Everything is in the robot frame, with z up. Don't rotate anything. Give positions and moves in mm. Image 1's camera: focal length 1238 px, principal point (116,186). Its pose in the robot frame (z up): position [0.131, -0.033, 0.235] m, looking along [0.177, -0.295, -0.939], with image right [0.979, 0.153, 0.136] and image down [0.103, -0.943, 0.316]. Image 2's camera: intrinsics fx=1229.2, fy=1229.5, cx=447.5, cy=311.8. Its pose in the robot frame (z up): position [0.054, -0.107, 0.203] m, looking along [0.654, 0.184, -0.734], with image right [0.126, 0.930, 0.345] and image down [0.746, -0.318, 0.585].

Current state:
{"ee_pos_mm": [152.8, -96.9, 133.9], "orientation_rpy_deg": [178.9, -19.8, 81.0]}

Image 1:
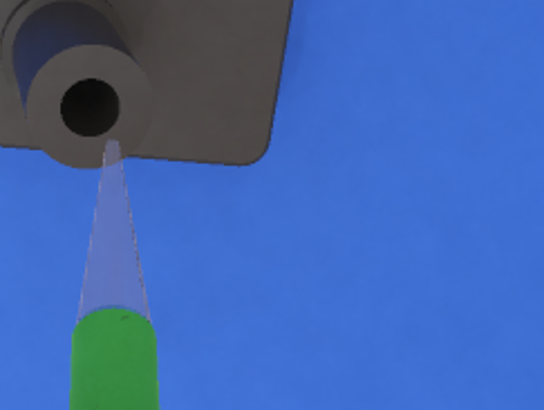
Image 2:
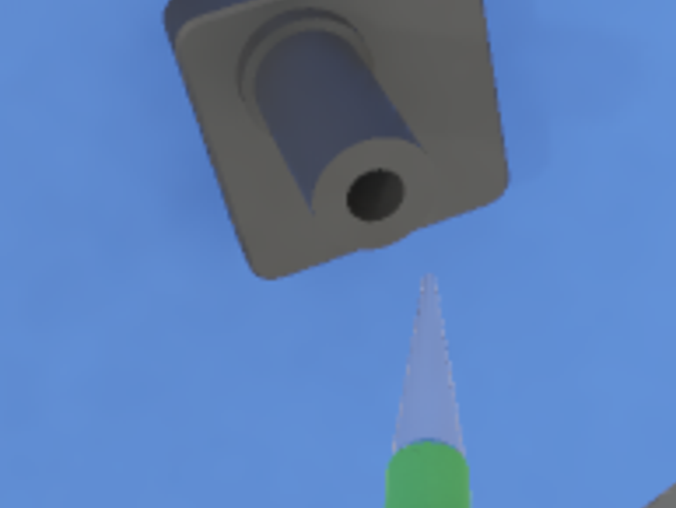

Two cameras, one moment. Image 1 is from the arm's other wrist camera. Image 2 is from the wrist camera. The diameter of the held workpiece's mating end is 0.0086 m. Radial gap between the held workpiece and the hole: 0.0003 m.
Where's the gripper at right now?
[152.8, -96.9, 133.9]

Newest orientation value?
[178.9, -19.8, 81.0]

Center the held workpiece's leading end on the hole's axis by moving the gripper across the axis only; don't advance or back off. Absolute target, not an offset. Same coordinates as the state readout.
[152.5, -97.6, 133.9]
